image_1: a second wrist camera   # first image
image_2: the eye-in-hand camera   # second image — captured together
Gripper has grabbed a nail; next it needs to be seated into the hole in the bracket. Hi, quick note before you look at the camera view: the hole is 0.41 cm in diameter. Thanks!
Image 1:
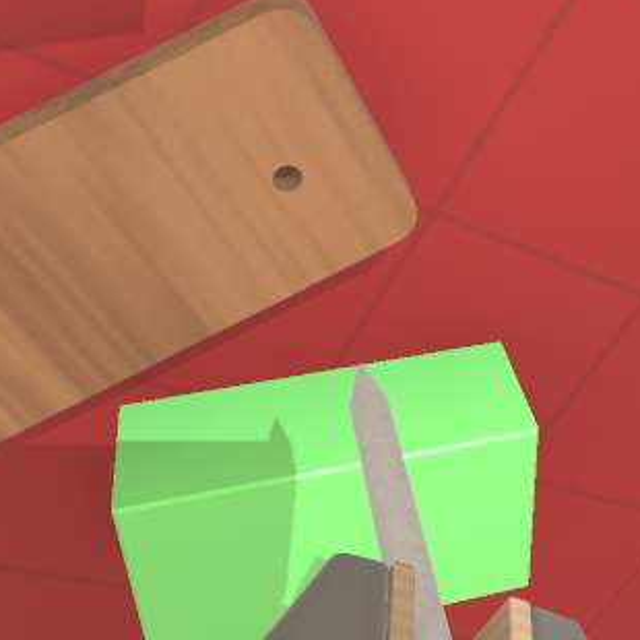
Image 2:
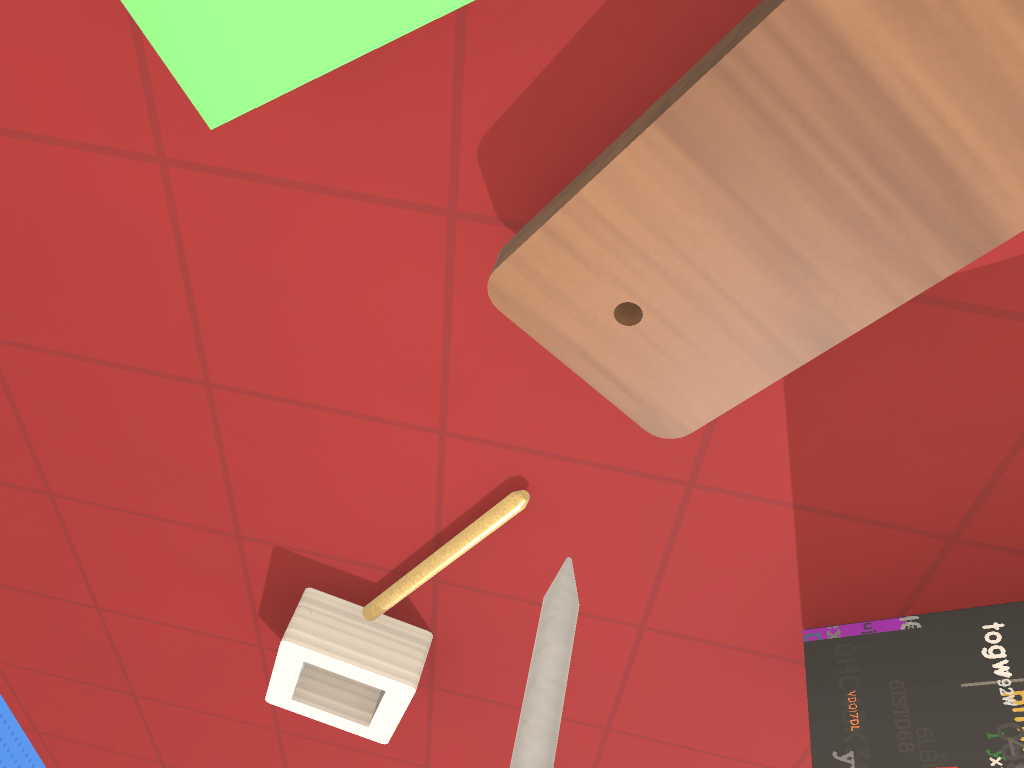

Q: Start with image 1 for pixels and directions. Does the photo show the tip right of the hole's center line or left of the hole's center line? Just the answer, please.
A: Right
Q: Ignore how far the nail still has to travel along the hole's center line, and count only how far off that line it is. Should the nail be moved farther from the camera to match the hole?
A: Yes
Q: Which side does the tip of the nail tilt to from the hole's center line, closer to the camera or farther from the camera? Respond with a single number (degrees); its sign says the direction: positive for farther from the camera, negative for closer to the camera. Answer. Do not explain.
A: 1
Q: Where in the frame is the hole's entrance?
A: [287, 178]
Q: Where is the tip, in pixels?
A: [359, 366]
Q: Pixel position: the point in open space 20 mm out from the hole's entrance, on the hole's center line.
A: [303, 263]
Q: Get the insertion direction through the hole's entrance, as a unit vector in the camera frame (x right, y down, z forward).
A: [-0.24, -0.48, 0.85]
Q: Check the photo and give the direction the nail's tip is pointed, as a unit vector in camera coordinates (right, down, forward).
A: [-0.24, -0.46, 0.85]
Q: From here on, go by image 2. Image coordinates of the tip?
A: [569, 558]
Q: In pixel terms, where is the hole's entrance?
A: [628, 314]
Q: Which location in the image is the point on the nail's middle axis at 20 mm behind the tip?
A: [537, 735]
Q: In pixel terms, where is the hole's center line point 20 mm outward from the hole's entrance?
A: [612, 406]
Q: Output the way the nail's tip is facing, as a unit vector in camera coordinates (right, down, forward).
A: [0.19, -0.64, 0.74]
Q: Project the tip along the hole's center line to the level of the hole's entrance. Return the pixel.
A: [611, 332]
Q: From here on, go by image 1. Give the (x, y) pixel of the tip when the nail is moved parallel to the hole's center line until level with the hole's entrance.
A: [312, 161]
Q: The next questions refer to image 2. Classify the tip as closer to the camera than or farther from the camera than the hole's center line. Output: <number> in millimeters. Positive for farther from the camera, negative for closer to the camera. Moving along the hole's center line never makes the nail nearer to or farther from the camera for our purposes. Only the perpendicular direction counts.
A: 3.7
